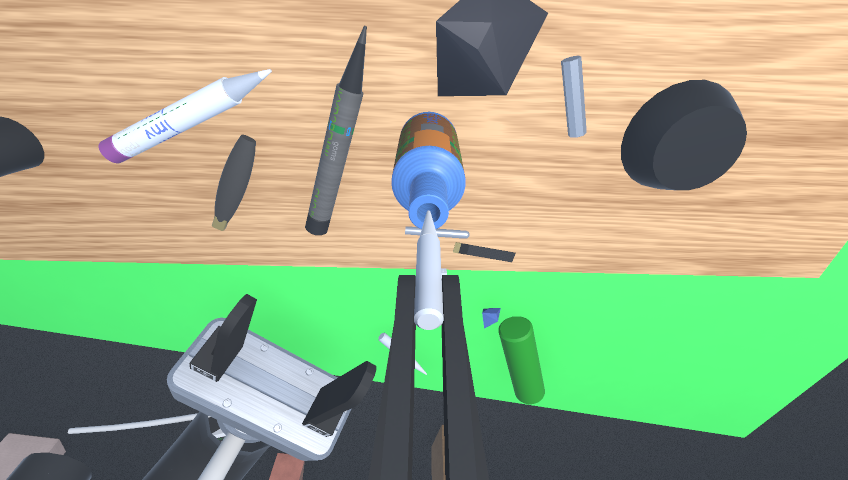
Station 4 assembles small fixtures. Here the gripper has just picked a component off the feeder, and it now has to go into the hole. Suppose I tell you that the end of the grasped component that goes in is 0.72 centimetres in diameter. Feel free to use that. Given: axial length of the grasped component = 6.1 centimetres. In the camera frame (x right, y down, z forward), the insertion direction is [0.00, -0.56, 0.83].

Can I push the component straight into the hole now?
Yes. It's lined up and straight, so push it straight in.
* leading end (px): [428, 212]
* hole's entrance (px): [428, 213]
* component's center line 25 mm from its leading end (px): [428, 246]
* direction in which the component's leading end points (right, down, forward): [0.00, -0.56, 0.83]
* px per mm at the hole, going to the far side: 2.2

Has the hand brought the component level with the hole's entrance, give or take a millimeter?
yes
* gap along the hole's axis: 0.1 mm
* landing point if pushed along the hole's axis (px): [428, 211]
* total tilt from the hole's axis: 0.0 degrees
